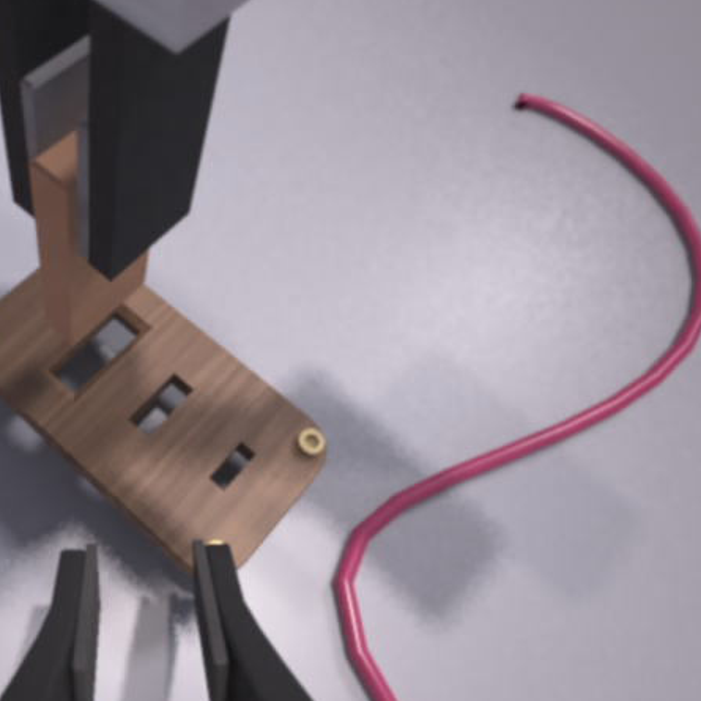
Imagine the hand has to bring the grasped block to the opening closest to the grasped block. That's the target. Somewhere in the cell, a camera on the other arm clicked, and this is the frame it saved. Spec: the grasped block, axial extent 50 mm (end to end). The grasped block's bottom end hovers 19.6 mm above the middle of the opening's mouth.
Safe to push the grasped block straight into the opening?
Yes. It's lined up and straight, so push it straight in.
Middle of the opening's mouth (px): [95, 346]
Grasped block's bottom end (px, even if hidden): [96, 303]
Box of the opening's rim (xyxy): [47, 305, 141, 390]
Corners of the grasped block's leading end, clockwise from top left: [50, 324], [118, 265], [140, 283], [72, 344]
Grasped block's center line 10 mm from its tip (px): [96, 278]
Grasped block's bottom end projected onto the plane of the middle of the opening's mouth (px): [95, 345]
